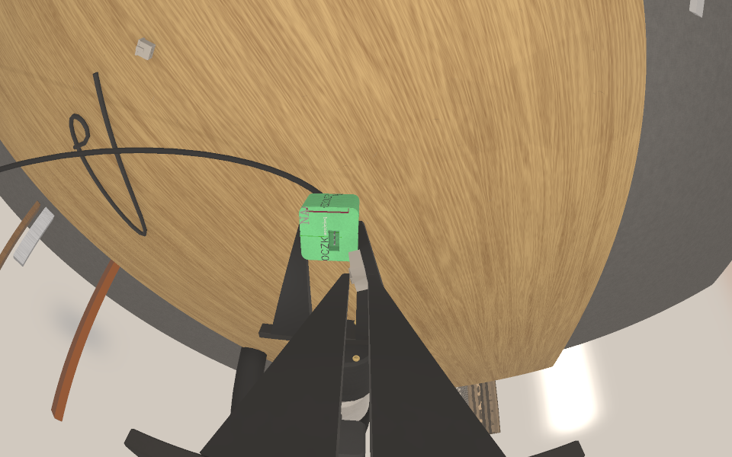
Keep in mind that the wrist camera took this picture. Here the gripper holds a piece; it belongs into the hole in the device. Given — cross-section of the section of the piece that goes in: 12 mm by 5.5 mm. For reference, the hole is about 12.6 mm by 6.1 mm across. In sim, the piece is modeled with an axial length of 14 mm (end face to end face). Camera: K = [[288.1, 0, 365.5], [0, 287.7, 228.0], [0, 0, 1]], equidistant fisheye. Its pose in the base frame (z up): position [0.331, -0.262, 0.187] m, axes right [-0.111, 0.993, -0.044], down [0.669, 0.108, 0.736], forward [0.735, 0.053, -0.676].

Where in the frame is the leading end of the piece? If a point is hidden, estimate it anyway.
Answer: x=356, y=260
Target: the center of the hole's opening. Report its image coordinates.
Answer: x=334, y=241
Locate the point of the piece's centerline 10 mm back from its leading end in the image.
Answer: x=358, y=273
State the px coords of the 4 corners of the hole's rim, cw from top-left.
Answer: x=328, y=230, x=339, y=230, x=339, y=251, x=328, y=250
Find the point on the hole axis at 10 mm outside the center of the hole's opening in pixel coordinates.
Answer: x=332, y=249
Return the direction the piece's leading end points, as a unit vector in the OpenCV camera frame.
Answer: [-0.13, -0.50, 0.85]
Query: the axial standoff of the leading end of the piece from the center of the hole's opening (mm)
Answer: 22.3 mm
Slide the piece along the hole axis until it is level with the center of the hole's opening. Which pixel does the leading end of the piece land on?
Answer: x=357, y=240
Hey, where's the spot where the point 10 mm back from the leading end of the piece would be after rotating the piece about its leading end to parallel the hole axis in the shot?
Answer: x=356, y=271
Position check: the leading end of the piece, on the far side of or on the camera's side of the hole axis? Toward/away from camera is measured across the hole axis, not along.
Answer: camera's side
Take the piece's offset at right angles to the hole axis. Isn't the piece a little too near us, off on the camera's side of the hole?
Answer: Yes
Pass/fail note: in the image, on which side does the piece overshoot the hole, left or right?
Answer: Right
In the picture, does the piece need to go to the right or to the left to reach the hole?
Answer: It needs to go to the left.
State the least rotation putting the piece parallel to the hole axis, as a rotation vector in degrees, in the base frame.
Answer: [7, -6, 3]
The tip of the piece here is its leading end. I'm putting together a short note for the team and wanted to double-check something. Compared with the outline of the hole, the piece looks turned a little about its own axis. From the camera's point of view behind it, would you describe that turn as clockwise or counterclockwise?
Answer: Counterclockwise
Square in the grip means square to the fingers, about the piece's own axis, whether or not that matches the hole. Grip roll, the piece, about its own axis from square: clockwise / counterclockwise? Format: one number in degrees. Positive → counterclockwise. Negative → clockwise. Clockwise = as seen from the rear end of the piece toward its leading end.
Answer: 14
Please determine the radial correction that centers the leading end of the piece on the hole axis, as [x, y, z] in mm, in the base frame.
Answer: [1.9, -13.0, 0.8]
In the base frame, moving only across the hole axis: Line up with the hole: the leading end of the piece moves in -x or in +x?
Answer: +x
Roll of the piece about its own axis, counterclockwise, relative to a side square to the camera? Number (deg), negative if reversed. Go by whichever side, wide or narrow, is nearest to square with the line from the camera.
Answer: 5
